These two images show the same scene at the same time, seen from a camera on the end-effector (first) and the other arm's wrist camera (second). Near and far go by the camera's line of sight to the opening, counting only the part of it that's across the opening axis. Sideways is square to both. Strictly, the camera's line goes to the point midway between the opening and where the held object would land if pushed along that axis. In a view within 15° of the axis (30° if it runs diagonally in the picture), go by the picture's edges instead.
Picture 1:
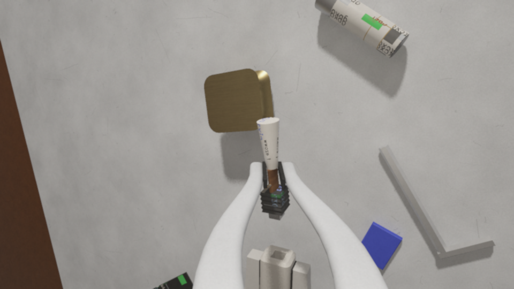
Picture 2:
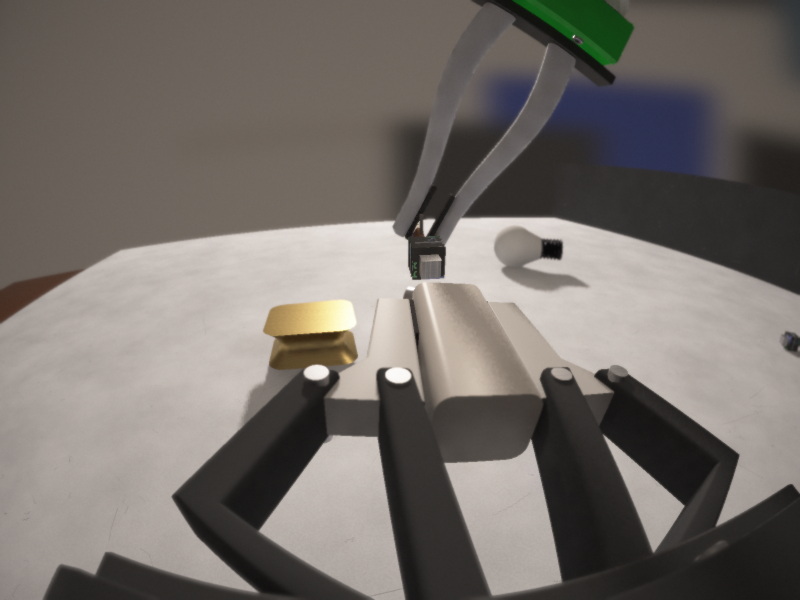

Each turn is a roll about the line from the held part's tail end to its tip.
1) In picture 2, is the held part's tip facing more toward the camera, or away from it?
Toward
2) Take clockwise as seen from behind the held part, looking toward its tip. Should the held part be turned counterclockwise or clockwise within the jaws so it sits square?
Counterclockwise
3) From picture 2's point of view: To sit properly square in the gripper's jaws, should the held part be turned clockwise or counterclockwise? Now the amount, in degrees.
Clockwise, 28°
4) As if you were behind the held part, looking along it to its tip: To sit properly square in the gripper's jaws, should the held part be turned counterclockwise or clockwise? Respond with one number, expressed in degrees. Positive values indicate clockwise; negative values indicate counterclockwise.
-28
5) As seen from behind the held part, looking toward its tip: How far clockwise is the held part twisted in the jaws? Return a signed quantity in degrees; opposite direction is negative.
28
